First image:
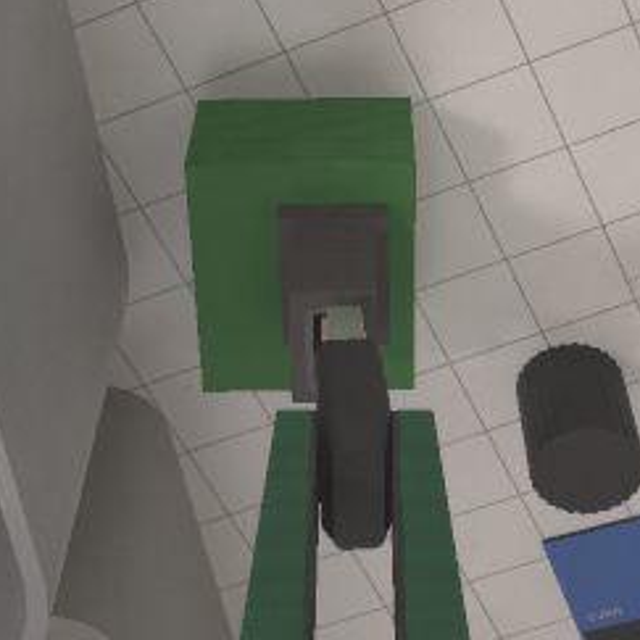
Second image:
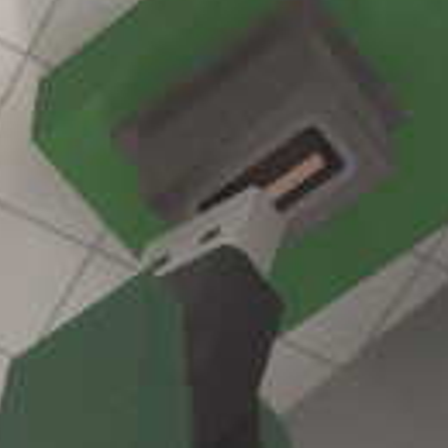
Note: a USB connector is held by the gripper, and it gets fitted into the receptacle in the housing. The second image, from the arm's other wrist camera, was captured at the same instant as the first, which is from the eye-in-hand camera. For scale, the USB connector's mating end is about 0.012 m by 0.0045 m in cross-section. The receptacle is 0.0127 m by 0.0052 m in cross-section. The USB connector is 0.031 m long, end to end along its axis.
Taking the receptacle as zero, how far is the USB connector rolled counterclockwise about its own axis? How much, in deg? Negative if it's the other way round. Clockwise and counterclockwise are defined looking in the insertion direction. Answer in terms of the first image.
-1
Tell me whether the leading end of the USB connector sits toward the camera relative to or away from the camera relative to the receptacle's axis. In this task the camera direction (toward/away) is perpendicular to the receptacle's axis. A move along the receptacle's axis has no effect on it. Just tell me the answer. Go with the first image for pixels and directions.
toward
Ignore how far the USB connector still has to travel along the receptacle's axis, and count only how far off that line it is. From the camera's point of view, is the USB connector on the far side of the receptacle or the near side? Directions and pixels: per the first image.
The near side
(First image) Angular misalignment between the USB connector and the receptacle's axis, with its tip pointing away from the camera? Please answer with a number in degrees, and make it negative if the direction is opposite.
16
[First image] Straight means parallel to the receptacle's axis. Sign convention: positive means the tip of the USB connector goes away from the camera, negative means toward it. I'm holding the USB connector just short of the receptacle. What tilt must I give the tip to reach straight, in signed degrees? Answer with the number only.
-16
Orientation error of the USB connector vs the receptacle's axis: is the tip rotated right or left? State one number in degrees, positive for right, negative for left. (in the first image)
-3
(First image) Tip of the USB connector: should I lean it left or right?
Right.
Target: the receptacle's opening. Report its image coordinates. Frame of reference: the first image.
(333, 350)
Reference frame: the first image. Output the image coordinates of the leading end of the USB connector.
(344, 350)
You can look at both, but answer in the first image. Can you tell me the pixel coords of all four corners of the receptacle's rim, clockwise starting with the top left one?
(312, 313), (351, 313), (353, 385), (315, 386)
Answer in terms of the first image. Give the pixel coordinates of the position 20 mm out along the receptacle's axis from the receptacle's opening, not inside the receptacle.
(330, 475)
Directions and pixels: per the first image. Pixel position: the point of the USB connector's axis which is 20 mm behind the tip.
(353, 438)
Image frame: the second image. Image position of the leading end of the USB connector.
(216, 232)
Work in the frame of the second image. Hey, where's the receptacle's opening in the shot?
(270, 186)
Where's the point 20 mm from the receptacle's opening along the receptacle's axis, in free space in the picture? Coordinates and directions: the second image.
(291, 293)
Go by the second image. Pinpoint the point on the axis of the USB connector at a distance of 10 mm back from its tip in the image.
(189, 298)
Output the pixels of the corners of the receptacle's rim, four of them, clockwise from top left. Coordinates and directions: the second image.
(195, 206), (312, 122), (347, 166), (230, 248)
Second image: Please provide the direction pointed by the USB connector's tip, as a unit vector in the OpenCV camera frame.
[0.26, -0.58, 0.77]
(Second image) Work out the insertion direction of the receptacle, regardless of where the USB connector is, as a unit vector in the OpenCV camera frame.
[0.00, -0.49, 0.87]
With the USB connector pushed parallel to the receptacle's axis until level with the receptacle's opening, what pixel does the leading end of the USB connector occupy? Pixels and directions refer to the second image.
(213, 206)
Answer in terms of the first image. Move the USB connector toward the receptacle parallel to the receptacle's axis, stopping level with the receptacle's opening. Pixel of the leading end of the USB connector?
(344, 320)
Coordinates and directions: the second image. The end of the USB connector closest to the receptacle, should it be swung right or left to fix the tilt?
It should be swung left.
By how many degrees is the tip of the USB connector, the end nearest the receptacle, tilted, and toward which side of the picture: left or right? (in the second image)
16° to the right
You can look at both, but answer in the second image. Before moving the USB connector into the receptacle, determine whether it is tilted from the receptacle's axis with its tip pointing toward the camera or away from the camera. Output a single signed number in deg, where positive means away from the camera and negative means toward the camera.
-5
